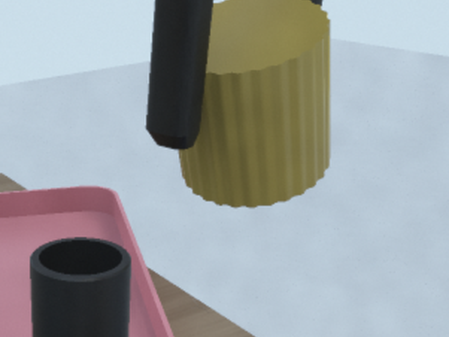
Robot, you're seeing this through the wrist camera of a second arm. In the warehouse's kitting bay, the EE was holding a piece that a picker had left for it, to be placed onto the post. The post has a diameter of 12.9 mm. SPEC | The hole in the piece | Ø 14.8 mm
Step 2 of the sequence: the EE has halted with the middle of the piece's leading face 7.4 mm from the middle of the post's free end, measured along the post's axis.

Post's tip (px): (80, 256)
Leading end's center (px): (254, 162)
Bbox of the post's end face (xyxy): [29, 236, 131, 279]
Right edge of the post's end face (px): (131, 259)
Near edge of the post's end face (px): (73, 279)
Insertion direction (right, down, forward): [0.00, 0.89, 0.45]
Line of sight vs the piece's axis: 55°
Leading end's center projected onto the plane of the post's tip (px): (248, 211)
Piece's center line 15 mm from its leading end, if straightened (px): (266, 51)
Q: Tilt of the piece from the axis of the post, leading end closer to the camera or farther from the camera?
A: Farther
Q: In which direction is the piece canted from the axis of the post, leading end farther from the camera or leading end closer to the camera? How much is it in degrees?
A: Farther, 17°
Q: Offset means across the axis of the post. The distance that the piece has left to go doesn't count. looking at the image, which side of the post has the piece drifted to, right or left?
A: right
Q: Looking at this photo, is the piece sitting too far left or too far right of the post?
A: It's sitting too far right.
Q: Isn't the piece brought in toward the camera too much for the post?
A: No
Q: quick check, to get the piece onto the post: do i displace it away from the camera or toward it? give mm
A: toward the camera, 18.4 mm
